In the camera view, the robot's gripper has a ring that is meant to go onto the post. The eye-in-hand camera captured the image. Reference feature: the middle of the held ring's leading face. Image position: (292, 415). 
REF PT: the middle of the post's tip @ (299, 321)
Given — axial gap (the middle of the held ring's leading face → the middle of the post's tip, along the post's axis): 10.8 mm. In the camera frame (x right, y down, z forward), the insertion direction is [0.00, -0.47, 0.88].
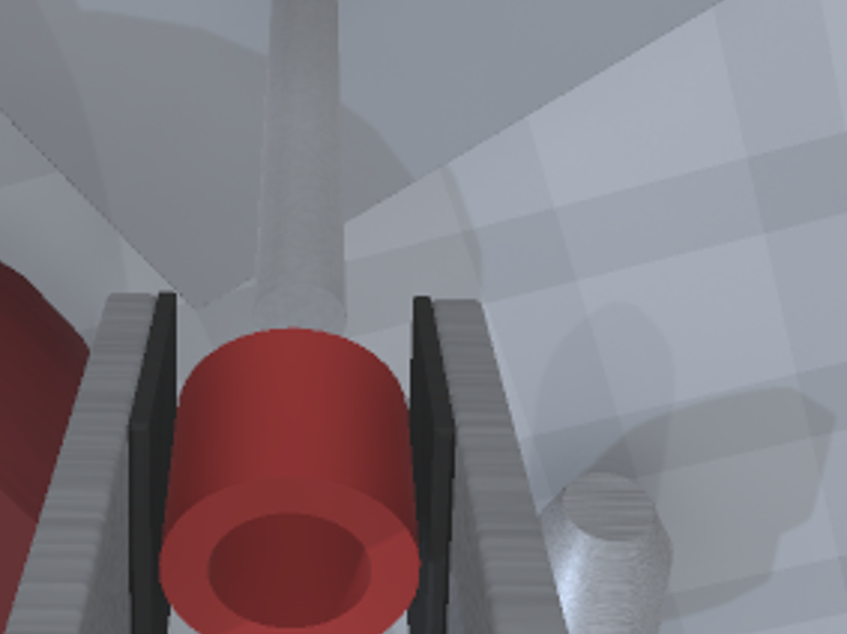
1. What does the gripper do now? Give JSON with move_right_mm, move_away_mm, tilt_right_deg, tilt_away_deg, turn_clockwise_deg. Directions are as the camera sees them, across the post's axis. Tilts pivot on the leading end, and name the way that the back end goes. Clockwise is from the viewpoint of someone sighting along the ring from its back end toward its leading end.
{"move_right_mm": 0.5, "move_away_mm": 0.1, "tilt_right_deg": 0, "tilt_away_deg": 0, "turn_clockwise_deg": 0}
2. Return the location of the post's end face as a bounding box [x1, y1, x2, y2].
[253, 283, 346, 357]
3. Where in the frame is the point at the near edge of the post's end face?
(300, 283)
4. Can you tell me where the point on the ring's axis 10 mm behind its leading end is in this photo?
(290, 519)
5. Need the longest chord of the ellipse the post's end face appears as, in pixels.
94 px
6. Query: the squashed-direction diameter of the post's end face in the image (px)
73 px
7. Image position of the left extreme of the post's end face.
(253, 320)
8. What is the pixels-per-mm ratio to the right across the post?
12.3
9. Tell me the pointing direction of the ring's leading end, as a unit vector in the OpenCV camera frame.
[0.00, -0.47, 0.88]
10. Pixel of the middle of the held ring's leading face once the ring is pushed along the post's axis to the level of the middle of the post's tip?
(294, 320)
